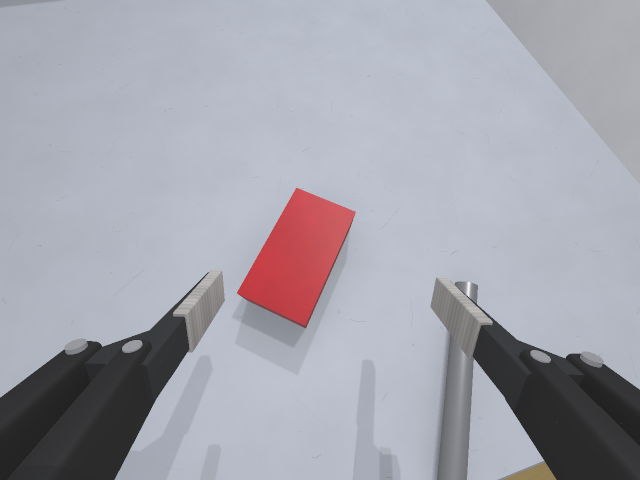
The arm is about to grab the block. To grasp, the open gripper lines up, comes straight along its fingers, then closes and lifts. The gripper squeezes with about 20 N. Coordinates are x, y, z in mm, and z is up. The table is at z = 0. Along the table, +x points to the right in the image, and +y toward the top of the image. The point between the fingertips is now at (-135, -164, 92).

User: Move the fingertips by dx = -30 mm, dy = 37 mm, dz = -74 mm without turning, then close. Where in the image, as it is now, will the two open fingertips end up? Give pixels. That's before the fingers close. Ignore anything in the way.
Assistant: (221, 257) and (348, 262)

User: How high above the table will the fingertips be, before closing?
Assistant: 17 mm

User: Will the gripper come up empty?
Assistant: No
